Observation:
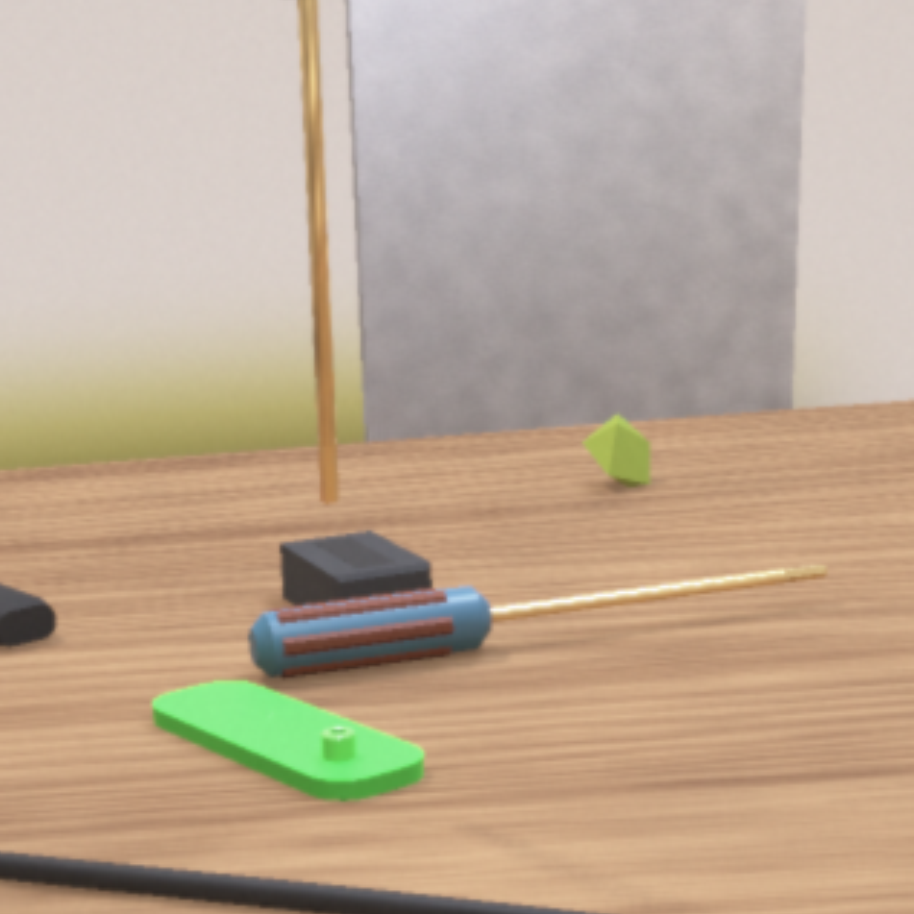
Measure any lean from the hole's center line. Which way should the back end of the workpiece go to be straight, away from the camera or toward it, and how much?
Away from the camera, 6.5 degrees.
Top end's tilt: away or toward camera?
toward
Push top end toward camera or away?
away
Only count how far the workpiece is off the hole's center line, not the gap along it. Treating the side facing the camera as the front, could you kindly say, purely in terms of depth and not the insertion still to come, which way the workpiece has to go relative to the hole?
Toward the back
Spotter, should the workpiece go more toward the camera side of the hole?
No
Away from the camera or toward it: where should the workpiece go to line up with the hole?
Away from it
